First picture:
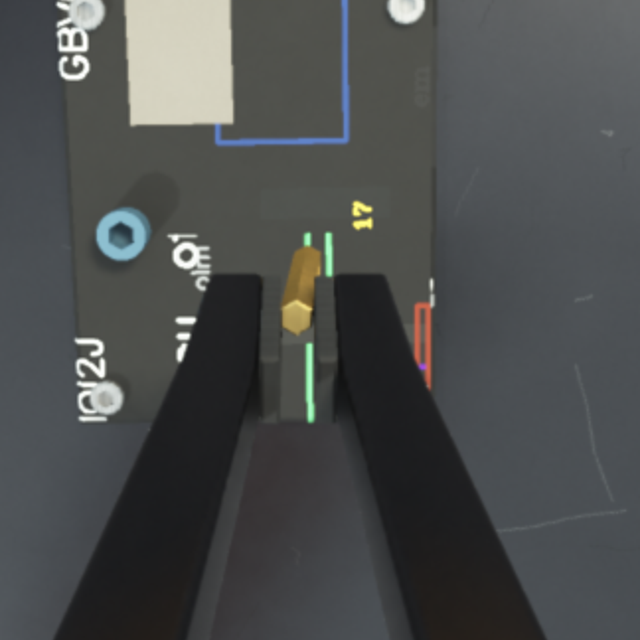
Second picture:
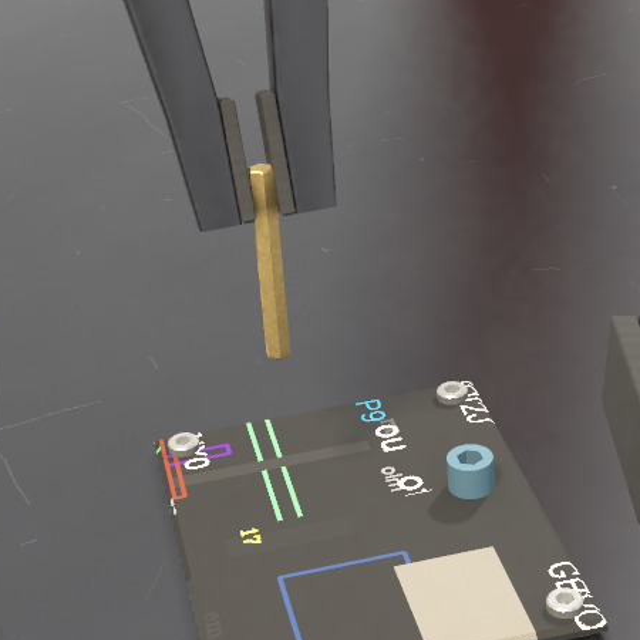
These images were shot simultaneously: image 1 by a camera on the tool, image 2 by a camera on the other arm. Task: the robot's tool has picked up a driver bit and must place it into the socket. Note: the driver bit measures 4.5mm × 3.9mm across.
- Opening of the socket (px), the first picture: (121, 235)
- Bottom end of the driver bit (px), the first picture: (307, 259)
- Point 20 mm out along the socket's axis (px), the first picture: (100, 252)
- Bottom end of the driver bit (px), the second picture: (278, 354)
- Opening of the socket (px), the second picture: (469, 457)
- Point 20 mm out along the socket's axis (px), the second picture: (464, 365)
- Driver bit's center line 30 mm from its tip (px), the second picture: (263, 192)
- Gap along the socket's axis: 29 mm
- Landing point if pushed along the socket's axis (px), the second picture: (295, 491)
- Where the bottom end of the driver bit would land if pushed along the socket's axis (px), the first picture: (309, 233)
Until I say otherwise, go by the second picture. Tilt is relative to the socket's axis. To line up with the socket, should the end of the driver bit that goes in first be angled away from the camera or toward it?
away
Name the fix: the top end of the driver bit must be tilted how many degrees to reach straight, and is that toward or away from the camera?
4 degrees toward the camera
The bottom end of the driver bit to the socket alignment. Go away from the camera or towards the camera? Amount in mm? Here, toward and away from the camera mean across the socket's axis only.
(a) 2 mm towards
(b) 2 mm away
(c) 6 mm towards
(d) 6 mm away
d
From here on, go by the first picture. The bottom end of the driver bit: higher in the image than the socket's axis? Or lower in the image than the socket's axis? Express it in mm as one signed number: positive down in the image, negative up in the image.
0
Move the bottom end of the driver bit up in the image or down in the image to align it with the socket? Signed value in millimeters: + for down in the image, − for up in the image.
0
